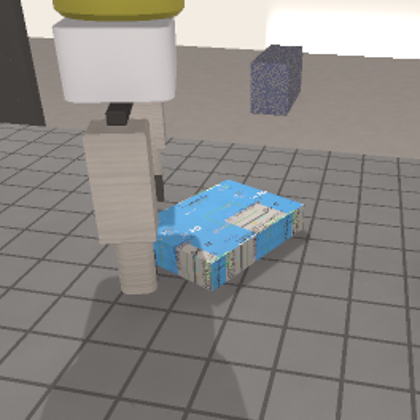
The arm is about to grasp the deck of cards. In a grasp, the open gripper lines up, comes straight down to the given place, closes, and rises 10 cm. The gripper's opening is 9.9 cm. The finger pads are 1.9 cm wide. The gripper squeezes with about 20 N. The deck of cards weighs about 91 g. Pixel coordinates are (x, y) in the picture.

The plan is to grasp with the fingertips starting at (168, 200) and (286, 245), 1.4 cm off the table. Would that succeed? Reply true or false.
true
